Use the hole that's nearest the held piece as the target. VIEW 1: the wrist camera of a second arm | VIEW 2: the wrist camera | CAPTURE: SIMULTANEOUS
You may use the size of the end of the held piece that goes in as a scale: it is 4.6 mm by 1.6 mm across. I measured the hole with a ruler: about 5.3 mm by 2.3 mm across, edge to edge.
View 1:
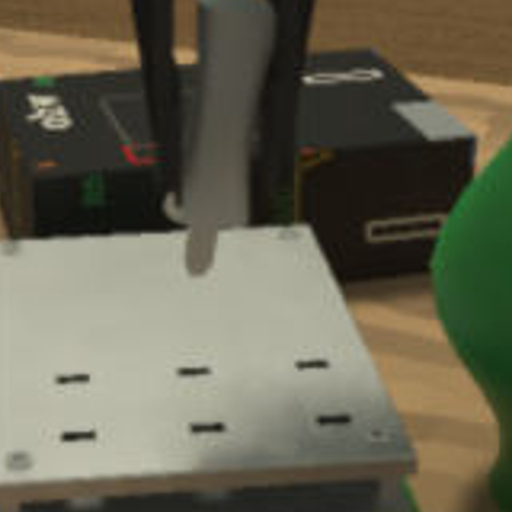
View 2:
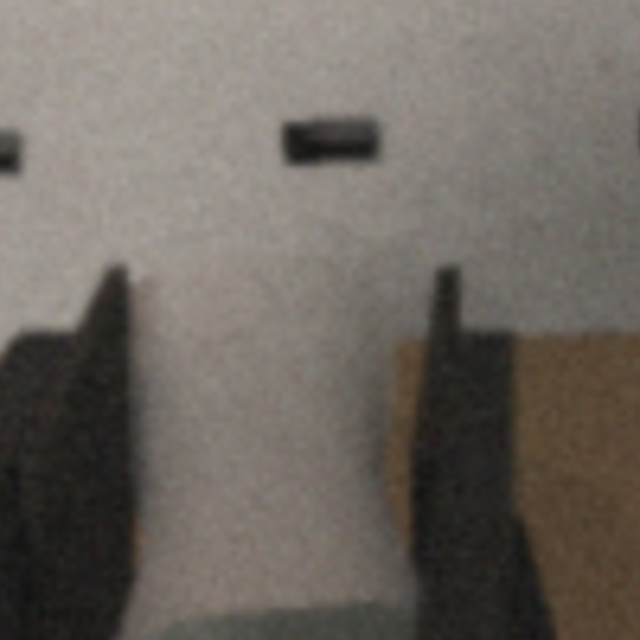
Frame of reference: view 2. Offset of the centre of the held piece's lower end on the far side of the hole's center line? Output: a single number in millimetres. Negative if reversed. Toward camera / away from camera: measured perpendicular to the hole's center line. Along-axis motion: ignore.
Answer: -0.9

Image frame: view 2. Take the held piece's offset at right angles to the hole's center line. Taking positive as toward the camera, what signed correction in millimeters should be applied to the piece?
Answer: -0.9 mm

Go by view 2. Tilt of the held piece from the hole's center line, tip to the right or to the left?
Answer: left

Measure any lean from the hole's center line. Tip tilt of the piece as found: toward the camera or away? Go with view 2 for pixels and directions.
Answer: As found, the tip is tilted 3.4° away from the camera.

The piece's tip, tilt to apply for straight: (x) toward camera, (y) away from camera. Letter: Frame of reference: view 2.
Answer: x
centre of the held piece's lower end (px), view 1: (195, 275)
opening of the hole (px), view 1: (207, 427)
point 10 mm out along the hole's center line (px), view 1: (207, 375)
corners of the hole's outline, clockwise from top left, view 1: (190, 425), (222, 423), (224, 430), (192, 432)
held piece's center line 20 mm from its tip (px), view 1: (215, 157)
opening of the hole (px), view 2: (331, 141)
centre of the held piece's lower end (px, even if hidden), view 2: (243, 287)
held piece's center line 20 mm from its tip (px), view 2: (259, 459)
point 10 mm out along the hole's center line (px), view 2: (314, 198)
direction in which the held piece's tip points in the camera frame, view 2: [-0.16, -0.15, 0.98]
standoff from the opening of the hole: 27.2 mm
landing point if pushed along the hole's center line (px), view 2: (301, 117)
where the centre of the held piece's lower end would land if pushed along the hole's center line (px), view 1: (196, 423)
